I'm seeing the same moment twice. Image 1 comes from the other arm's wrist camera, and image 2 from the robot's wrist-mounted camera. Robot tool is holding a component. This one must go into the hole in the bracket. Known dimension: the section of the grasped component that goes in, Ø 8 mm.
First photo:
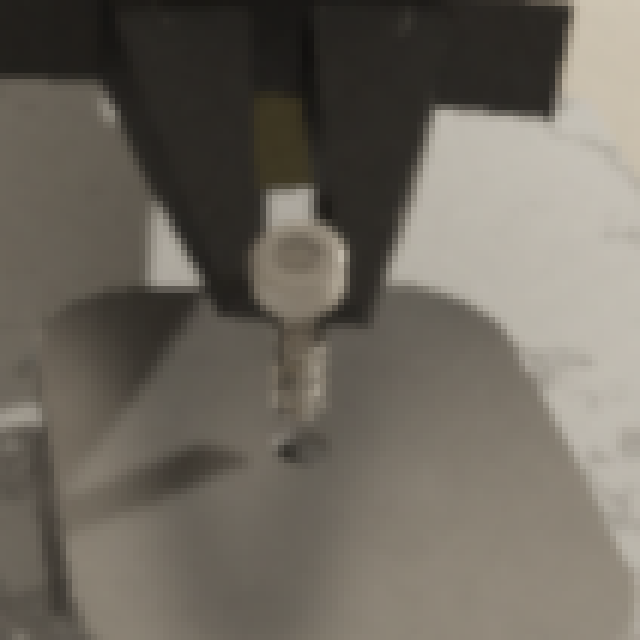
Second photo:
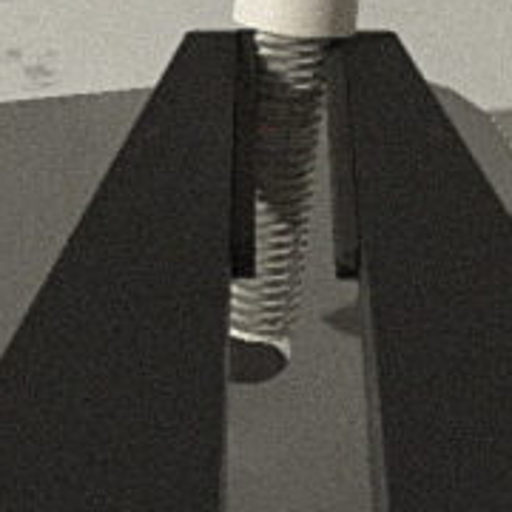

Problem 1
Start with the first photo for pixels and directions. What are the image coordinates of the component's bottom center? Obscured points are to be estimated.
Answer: [298, 400]
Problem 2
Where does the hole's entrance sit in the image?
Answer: [302, 446]
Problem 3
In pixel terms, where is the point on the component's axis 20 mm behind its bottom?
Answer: [298, 326]
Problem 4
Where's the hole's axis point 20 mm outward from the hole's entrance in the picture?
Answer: [317, 336]
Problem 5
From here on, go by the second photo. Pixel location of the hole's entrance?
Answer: [247, 351]
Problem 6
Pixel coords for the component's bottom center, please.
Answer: [257, 328]
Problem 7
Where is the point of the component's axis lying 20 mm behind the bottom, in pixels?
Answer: [281, 134]
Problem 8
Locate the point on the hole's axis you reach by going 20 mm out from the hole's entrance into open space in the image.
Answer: [246, 200]
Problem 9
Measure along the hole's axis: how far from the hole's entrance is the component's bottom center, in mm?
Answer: 6 mm
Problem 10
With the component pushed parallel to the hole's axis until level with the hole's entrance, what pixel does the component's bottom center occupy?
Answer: [257, 374]
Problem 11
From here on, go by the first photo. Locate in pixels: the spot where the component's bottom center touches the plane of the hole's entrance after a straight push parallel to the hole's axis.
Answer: [294, 433]
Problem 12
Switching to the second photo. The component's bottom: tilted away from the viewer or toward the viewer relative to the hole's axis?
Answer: Toward
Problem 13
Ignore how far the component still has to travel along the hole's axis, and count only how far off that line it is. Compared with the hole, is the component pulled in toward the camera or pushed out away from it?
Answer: Pulled in
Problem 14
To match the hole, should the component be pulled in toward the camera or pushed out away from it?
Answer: Pushed out
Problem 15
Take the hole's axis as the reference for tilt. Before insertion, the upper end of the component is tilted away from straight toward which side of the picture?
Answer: Right
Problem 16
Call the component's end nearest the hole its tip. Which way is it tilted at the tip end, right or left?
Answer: left
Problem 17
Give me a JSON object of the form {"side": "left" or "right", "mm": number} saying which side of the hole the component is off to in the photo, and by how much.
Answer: {"side": "right", "mm": 1}
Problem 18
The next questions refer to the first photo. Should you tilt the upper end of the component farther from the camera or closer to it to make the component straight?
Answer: farther
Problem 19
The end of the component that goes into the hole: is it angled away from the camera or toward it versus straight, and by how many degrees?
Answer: Away from the camera, 24°
